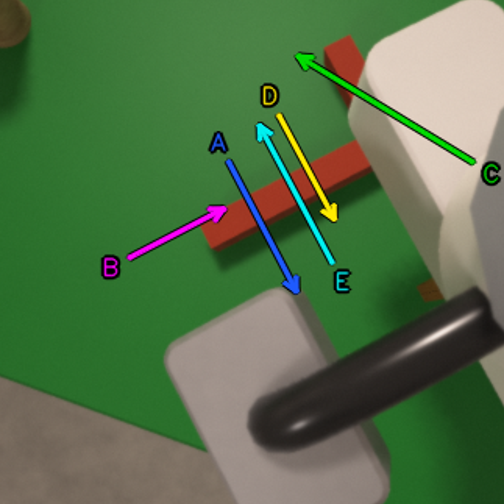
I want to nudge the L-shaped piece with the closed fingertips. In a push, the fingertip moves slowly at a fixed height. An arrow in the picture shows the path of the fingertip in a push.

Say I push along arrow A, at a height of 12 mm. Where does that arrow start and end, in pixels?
From (228, 161) to (296, 291)

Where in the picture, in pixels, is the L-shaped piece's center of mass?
(321, 156)

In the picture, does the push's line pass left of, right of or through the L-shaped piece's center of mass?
Left of it

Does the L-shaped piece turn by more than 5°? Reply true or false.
true
